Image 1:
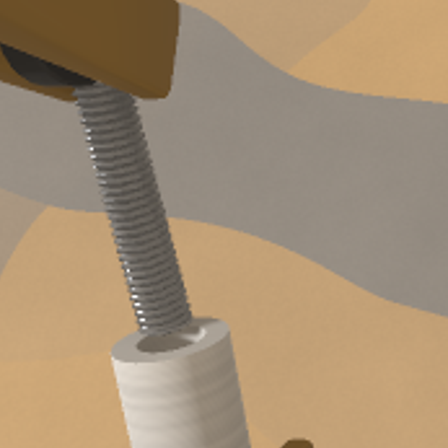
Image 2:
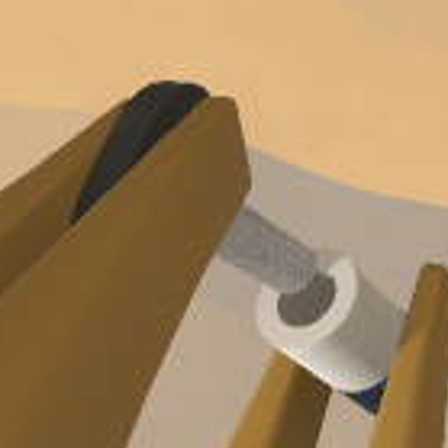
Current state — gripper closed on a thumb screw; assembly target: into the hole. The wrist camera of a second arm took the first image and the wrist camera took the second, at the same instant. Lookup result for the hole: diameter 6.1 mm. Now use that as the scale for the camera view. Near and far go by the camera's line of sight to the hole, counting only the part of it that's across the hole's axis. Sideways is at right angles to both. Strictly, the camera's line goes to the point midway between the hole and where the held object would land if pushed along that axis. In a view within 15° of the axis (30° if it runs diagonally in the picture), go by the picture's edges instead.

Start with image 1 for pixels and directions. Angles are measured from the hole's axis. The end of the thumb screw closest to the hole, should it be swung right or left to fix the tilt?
It should be swung left.
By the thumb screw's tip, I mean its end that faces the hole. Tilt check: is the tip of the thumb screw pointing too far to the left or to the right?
right
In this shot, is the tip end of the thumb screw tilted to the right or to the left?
It's tilted to the right.
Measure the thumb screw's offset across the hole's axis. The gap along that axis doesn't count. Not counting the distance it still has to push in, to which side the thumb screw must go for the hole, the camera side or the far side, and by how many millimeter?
To the camera side, 3.3 mm.
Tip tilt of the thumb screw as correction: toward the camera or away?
As correction, the tip should be tilted 2° toward the camera.
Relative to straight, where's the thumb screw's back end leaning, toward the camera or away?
It's leaning toward the camera.
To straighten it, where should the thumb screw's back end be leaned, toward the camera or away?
It should be leaned away from the camera.
